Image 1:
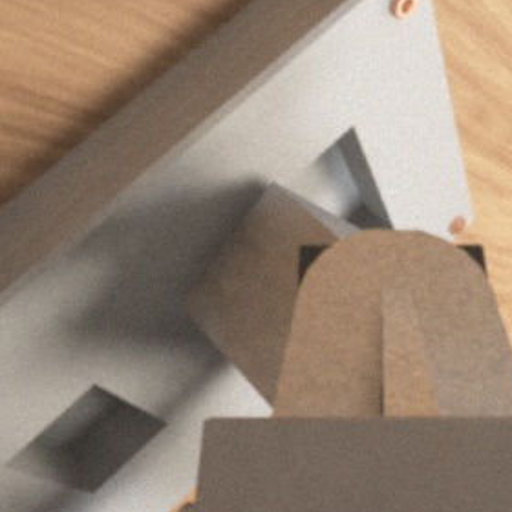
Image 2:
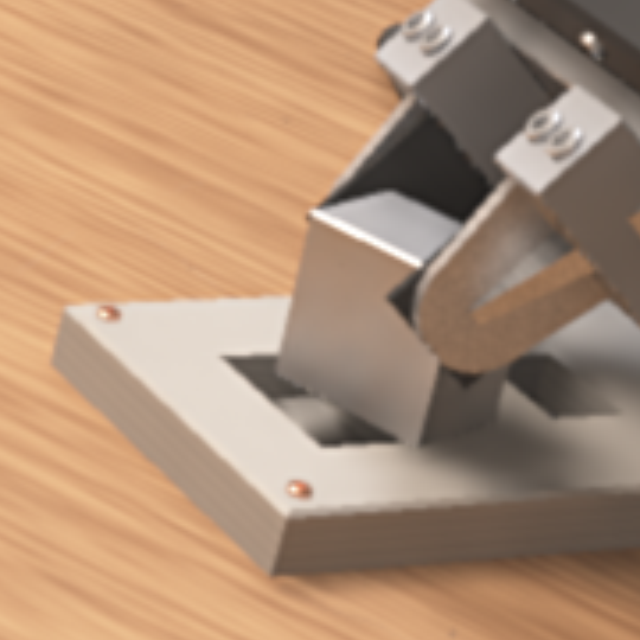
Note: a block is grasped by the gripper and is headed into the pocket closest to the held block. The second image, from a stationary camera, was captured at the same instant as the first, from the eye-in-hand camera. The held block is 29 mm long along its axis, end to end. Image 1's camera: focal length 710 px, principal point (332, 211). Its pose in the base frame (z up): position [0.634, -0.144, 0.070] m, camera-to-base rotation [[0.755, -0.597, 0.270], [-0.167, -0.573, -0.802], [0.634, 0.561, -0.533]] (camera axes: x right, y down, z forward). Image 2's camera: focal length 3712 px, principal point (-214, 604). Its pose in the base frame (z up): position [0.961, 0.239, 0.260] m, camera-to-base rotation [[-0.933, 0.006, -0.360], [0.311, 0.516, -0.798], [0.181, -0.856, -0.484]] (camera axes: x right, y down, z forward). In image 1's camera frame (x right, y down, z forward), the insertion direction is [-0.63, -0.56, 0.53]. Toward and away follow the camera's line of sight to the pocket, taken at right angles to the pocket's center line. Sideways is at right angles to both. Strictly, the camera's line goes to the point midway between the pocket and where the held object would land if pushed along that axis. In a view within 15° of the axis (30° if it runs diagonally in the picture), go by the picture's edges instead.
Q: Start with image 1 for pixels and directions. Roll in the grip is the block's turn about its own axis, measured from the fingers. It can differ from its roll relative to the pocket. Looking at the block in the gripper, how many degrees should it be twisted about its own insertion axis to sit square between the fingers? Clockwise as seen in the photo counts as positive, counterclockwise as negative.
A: 32°

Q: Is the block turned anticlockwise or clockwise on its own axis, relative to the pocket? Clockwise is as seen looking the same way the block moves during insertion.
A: Anticlockwise

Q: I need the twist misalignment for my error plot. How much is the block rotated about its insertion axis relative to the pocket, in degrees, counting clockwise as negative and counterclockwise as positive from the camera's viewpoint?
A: 18°

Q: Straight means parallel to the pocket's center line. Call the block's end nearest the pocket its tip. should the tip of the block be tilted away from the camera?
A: yes

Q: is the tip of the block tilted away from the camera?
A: no

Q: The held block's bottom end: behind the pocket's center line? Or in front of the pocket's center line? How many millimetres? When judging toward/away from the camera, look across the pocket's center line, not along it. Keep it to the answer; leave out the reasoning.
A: In front, 5 mm

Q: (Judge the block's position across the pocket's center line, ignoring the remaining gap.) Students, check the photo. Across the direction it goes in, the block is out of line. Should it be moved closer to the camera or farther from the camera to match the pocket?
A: Farther

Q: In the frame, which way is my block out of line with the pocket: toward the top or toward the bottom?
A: bottom

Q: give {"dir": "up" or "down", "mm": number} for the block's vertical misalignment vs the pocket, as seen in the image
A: {"dir": "down", "mm": 8}

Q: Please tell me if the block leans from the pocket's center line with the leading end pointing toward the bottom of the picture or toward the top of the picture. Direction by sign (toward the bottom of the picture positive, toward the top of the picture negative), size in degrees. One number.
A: 1
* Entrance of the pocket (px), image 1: (326, 230)
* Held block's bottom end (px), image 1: (282, 263)
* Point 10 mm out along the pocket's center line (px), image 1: (368, 268)
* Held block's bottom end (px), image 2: (383, 398)
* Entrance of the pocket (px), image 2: (325, 398)
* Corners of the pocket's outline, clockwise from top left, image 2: (218, 356), (329, 350), (434, 441), (321, 448)
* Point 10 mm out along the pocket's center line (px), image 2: (340, 343)
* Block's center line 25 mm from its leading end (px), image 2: (418, 258)
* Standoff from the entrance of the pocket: 1 mm
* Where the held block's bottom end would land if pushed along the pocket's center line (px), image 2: (381, 406)
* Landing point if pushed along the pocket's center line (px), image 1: (277, 257)

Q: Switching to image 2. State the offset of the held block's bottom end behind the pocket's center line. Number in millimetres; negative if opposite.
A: 3

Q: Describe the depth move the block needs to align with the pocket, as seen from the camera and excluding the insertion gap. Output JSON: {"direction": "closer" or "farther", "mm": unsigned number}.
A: {"direction": "closer", "mm": 3}
